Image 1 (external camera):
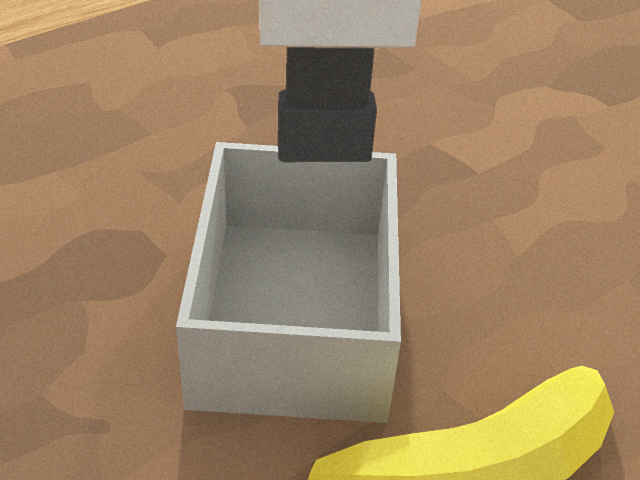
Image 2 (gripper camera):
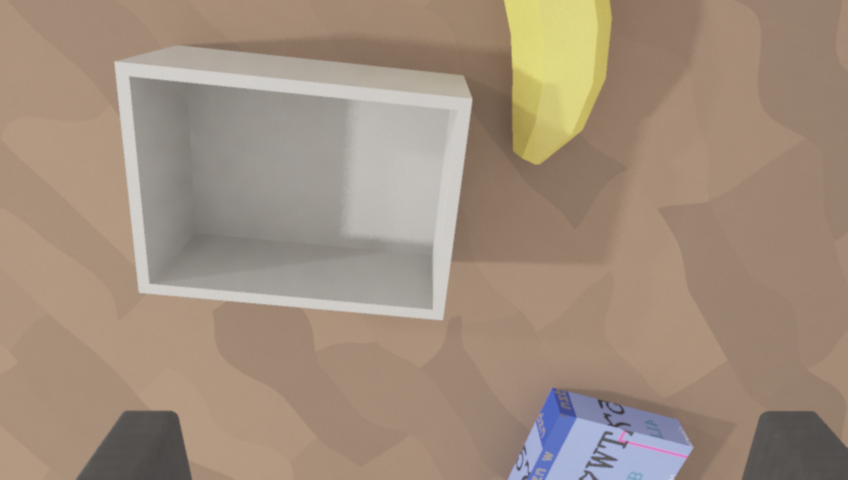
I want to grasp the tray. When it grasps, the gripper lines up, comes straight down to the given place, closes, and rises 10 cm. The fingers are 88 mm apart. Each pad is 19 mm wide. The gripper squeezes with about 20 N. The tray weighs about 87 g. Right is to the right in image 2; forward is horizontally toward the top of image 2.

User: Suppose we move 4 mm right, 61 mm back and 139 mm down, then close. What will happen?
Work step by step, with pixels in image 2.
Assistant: Open fingertips: [346, 325] and [558, 325]
Their height above the table: 29 mm
Way in: clear.
Between the pads: nothing. They close 6 mm to the side of it.
Answer: The fingers miss it, and close on air.
